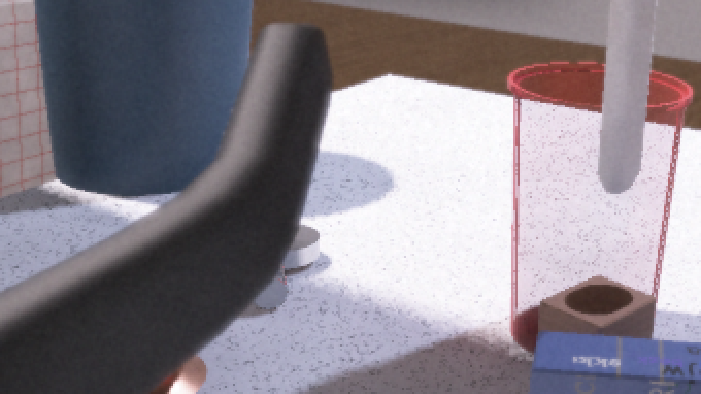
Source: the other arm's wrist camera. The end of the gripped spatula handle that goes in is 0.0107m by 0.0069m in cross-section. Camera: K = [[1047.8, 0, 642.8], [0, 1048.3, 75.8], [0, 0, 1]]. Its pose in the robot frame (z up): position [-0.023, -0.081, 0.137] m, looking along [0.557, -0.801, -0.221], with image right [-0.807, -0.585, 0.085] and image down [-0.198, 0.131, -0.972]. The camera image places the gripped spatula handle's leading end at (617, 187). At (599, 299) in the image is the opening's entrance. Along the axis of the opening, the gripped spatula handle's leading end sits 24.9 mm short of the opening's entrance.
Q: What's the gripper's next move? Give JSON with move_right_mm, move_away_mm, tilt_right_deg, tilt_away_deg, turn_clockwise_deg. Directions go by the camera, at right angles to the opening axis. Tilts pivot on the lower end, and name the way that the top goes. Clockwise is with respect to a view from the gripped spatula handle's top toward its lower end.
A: {"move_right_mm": -2.1, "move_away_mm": -3.1, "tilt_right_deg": 0, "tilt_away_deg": 10, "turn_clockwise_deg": -3}
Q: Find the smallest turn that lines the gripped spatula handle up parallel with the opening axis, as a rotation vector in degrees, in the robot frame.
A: [8, 6, 0]
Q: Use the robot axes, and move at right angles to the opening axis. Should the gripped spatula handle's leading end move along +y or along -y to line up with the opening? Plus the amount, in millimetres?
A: +y, 3.7 mm
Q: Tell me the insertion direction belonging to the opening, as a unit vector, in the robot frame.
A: [0.00, 0.00, -1.00]
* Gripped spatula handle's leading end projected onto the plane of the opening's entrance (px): (608, 293)
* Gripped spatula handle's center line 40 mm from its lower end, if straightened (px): (633, 6)
